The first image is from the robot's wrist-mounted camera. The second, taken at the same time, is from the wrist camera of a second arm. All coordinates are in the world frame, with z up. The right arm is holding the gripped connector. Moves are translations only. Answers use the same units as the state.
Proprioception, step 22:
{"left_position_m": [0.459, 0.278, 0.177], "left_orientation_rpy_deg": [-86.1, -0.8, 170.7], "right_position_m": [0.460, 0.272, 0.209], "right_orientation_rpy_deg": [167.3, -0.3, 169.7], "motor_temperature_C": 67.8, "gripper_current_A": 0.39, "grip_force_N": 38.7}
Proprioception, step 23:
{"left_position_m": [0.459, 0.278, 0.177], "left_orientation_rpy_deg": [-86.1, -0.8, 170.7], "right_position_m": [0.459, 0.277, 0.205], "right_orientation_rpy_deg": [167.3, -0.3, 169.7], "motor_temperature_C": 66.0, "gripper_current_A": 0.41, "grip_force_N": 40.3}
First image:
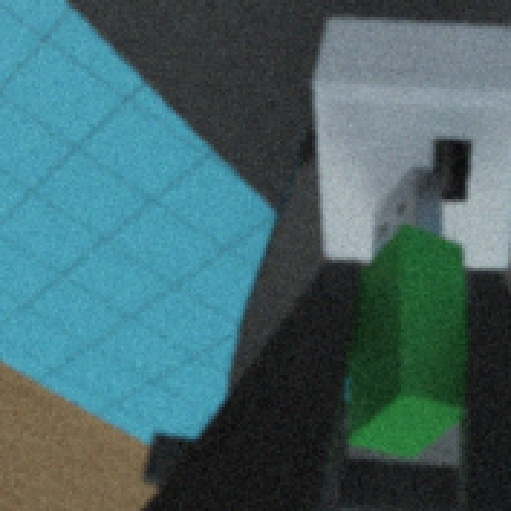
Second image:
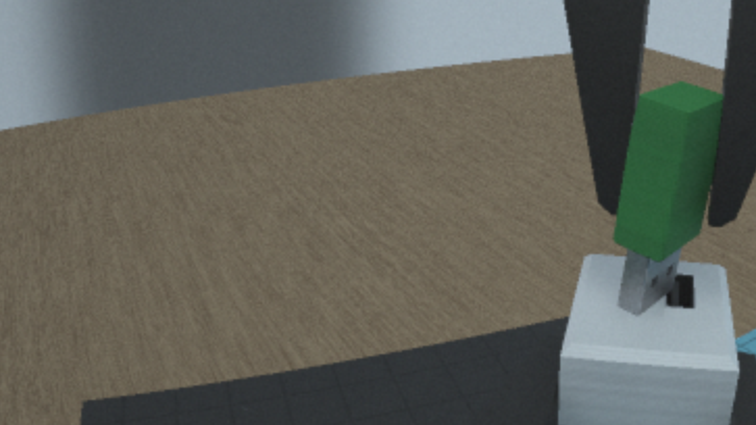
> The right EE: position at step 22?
[0.460, 0.272, 0.209]
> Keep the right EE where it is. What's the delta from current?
[0.000, 0.000, 0.000]
